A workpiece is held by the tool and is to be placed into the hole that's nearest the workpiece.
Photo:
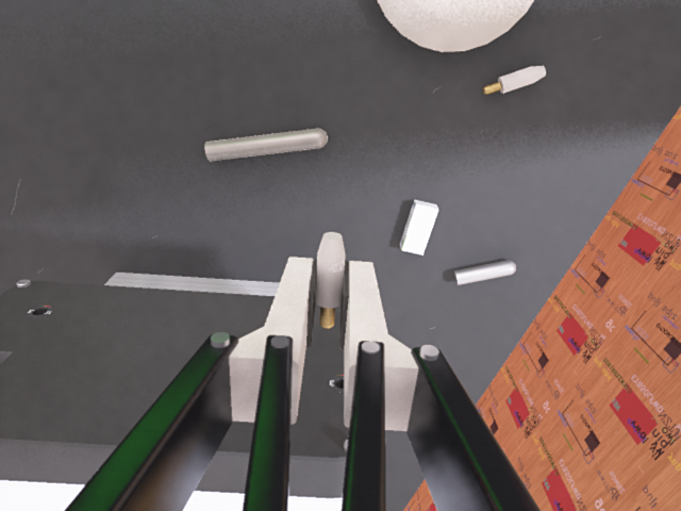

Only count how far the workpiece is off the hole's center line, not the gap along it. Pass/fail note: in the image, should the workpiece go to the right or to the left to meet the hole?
To the right

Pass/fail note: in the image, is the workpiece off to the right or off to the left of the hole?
Off to the left
